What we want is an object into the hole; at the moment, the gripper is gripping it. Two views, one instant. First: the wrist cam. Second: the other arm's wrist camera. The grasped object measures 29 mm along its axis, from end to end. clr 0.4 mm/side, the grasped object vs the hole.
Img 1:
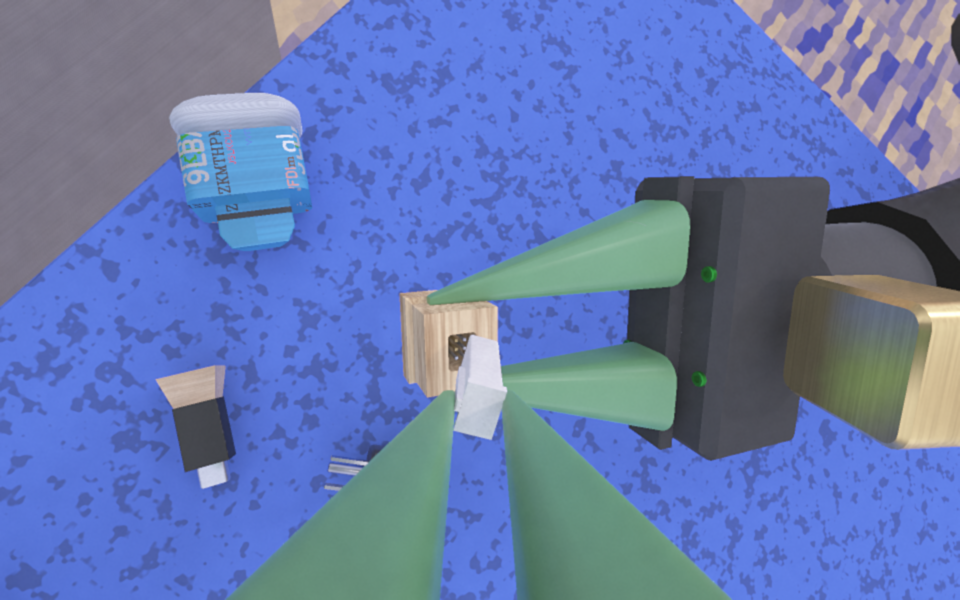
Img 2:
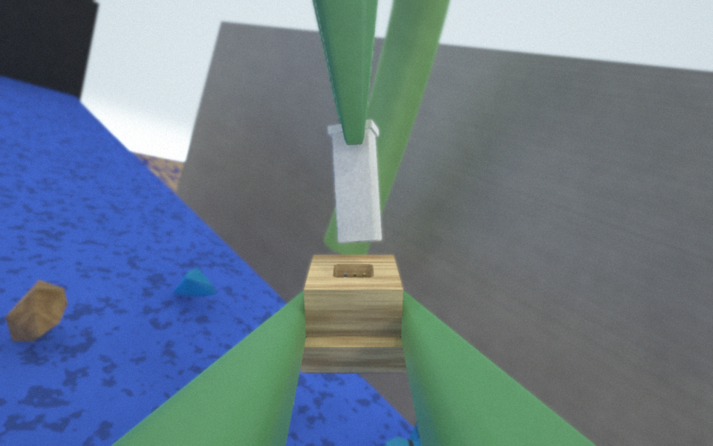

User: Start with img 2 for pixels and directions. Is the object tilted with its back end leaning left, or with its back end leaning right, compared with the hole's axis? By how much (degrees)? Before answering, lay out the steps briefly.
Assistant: Leading end at (360, 242)
20 mm back along its center line: (355, 163)
If it were straight, that would be at (360, 161)
The difference has a component of 5.0 px left
At about 4.1 px/mm, that's 5.0 / 4.1 = 1.2 mm
Its back end leans asin(1.2 / 20) = 3° that way, so its leading end points right
=> left, 3°
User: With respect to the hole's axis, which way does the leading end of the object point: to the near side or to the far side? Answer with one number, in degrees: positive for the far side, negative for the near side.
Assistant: -21
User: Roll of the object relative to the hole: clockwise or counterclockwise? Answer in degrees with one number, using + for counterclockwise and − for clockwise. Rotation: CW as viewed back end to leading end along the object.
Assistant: -16
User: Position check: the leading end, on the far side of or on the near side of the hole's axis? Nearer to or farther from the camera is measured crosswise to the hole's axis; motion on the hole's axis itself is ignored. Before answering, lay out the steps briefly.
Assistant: Img 2: leading end at (360, 242), hole at (353, 270)
Img 1: leading end at (479, 354), hole at (462, 351)
Let g be the gap along the axis, d the offset away from img 2's camera, and s the offset to the right in img 2
s ≈ 1.7 mm
In img 2 it looks 7.0 mm out along the axis: 0.91 g + 0.42 d = 7.0
In img 1 it looks 3.8 mm out along the axis: 0.45 g - 0.62 d - 0.64 s = 3.8
Solving: g = 8.5 mm, d = -1.7 mm
=> near side
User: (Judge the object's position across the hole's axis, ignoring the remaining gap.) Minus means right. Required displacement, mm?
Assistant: 1.7 mm
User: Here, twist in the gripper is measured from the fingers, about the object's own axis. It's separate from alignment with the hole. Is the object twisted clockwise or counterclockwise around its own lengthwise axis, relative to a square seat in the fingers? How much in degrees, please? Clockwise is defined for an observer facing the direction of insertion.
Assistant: clockwise, 16°
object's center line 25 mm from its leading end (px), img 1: (479, 401)
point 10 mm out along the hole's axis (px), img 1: (475, 363)
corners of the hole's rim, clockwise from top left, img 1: (447, 335), (476, 331), (476, 367), (448, 372)
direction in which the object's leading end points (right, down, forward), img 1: [0.00, -0.28, 0.96]
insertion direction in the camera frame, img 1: [-0.36, -0.21, 0.91]
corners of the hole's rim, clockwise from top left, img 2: (334, 264), (372, 264), (374, 277), (332, 277)
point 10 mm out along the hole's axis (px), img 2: (353, 234)
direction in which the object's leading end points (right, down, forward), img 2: [0.06, 1.00, -0.07]
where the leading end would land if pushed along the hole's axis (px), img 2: (360, 273)
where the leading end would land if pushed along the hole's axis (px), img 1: (468, 345)
